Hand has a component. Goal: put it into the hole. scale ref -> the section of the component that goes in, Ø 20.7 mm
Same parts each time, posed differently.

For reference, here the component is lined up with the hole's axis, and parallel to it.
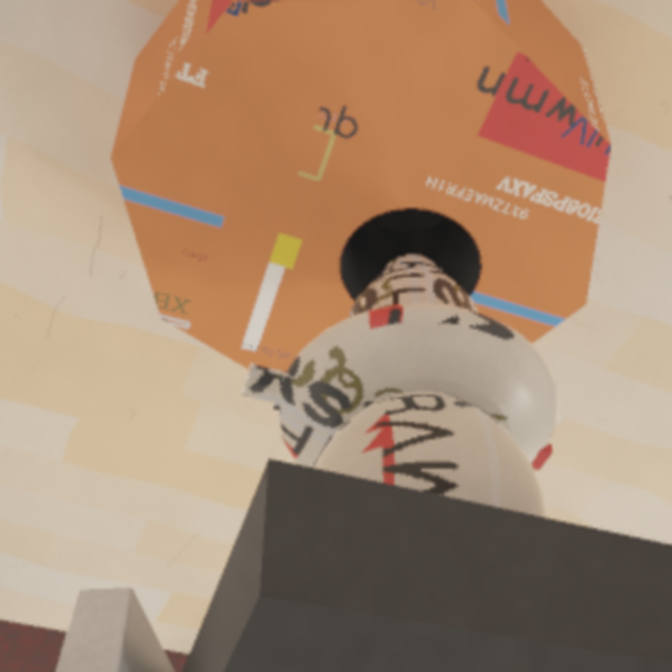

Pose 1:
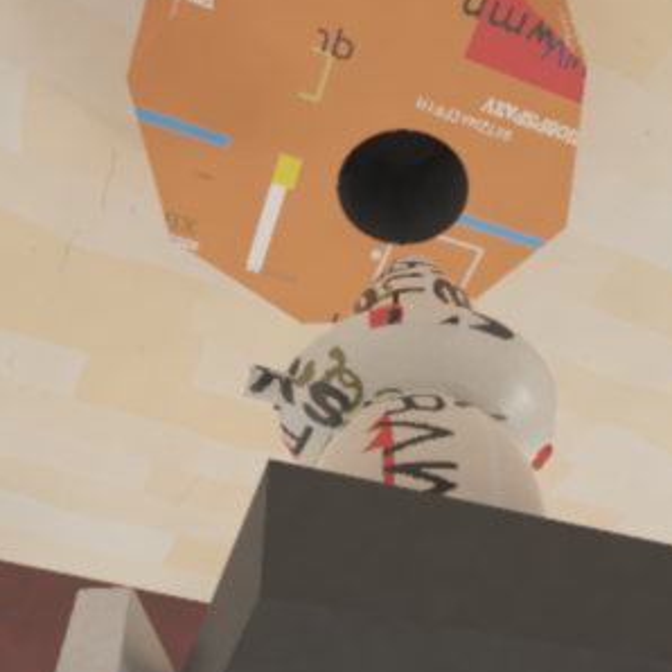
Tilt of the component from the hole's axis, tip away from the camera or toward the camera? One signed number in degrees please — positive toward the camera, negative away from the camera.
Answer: 0
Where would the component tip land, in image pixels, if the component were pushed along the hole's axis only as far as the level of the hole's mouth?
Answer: x=406, y=191

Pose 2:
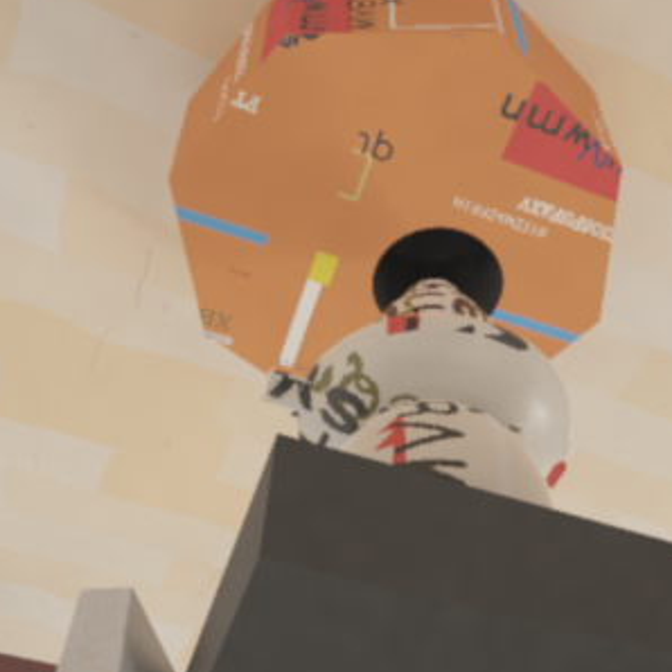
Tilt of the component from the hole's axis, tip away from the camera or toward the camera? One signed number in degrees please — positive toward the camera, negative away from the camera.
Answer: 1
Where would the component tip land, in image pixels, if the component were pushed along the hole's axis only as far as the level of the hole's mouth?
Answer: x=430, y=266

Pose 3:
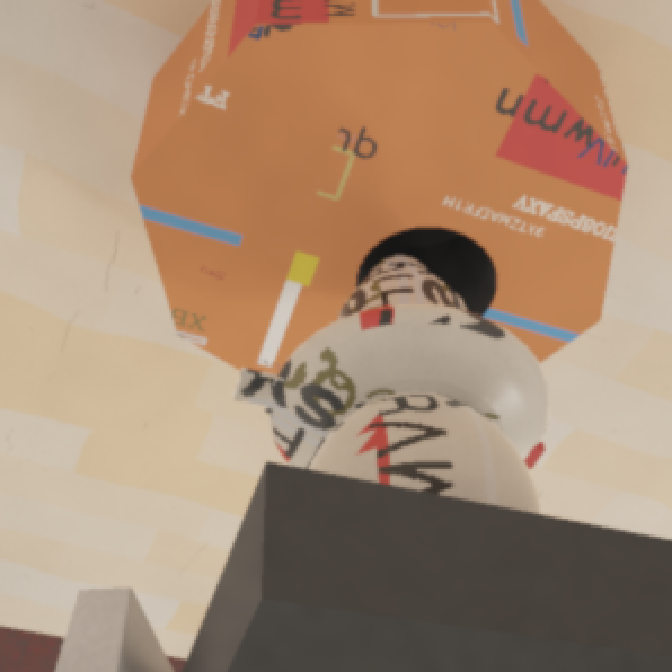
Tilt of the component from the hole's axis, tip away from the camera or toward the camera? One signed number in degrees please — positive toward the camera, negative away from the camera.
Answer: 0
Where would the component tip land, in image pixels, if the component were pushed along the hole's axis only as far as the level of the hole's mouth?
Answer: x=399, y=276

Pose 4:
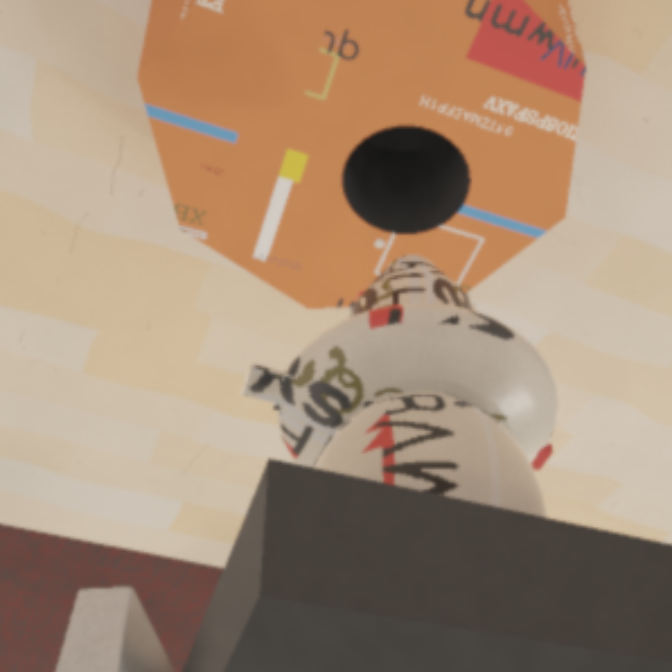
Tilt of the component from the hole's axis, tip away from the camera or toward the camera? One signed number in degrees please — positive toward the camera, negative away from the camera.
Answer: -3
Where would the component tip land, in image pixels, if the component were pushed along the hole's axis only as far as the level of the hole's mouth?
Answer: x=405, y=166

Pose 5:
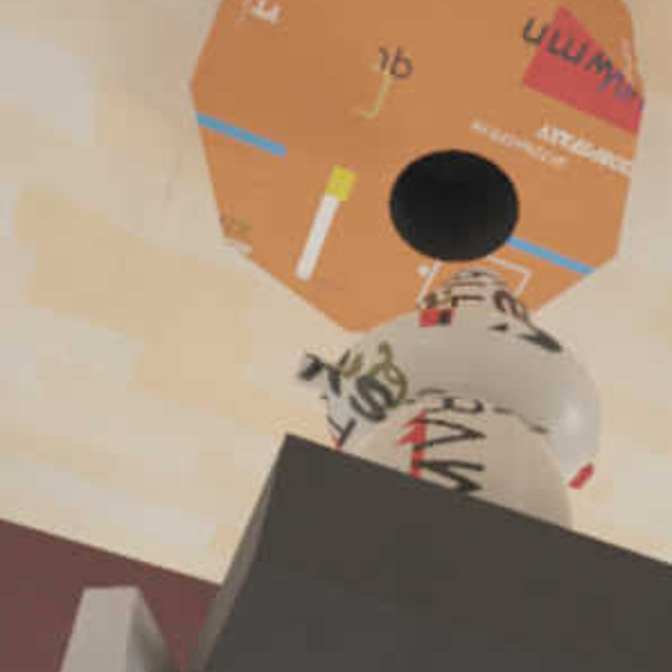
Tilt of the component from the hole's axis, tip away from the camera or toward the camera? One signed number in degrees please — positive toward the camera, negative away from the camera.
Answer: -2
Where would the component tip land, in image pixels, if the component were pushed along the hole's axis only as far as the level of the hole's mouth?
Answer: x=481, y=209

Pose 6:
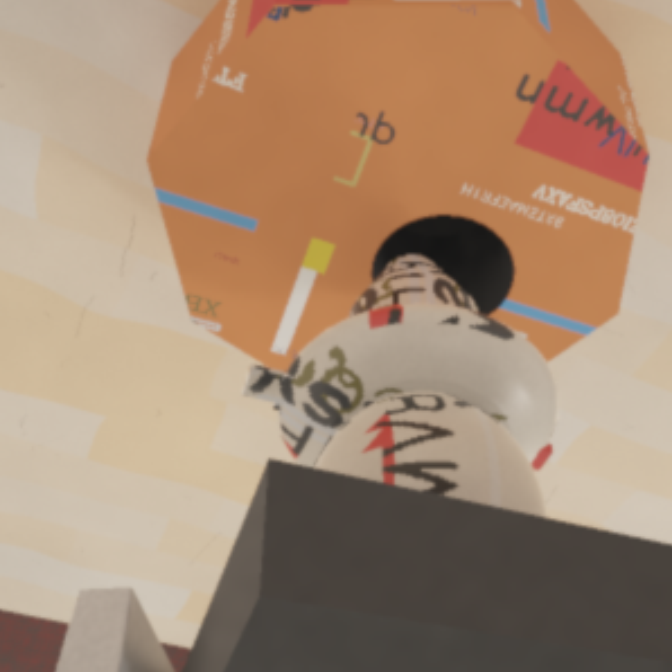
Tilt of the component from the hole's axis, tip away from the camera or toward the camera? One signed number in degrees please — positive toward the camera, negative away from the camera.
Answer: 0
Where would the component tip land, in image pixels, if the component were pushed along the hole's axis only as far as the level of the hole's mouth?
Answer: x=411, y=275

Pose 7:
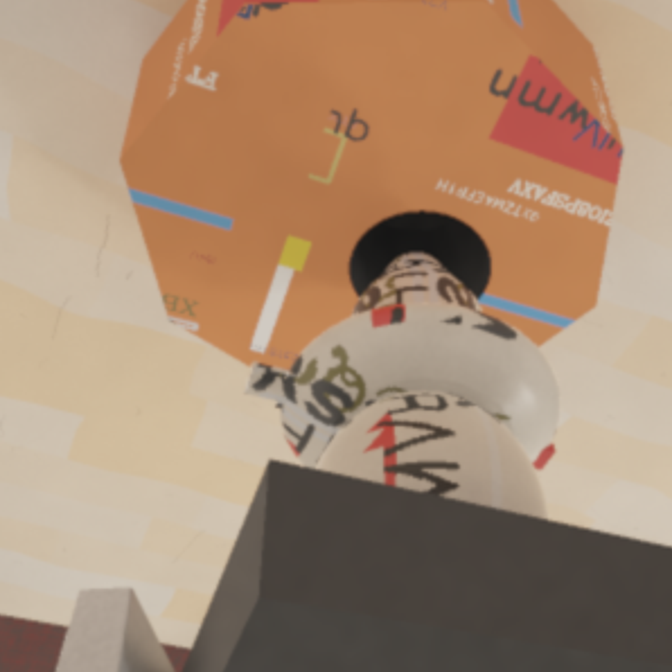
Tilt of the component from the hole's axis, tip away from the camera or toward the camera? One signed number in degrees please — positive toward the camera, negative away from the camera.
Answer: 0
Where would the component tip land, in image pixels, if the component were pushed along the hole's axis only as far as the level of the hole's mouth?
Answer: x=414, y=271
